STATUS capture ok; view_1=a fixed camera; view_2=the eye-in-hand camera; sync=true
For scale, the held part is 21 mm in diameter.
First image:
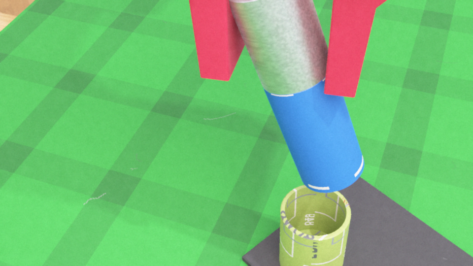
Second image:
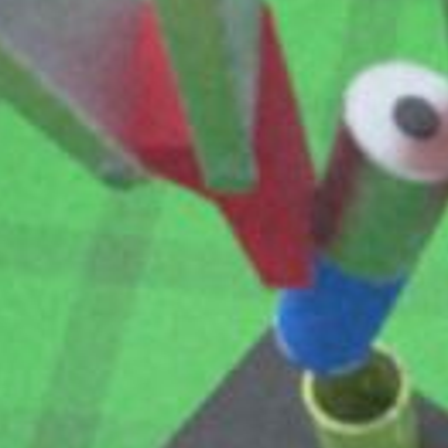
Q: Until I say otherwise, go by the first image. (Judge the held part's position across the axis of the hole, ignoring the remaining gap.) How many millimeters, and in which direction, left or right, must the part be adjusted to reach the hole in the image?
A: 4.2 mm, left
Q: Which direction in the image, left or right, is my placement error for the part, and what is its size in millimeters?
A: Right, 4.2 mm
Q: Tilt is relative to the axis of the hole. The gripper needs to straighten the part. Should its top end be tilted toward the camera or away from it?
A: toward
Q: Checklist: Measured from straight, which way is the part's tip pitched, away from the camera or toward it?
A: The tip is pitched 3° toward the camera.
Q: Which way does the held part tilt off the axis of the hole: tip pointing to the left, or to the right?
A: right
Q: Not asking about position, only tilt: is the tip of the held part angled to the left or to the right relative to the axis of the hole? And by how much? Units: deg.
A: right, 19°
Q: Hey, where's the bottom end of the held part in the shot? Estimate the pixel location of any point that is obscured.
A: (332, 169)
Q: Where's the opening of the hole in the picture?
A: (315, 210)
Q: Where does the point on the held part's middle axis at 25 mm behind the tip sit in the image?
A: (311, 111)
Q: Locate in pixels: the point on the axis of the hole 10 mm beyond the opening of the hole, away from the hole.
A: (317, 192)
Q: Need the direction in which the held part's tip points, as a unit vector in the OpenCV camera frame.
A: [0.35, 0.73, 0.58]
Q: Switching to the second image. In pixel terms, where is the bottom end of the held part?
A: (323, 331)
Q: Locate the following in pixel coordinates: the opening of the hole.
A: (356, 384)
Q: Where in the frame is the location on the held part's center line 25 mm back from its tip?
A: (349, 272)
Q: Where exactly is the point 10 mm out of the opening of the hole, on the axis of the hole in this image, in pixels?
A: (351, 363)
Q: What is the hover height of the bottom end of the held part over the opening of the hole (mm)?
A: 23.3 mm
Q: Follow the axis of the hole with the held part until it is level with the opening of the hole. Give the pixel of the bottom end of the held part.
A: (338, 383)
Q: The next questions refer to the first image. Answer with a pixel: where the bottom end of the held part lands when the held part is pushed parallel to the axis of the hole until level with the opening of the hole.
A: (327, 213)
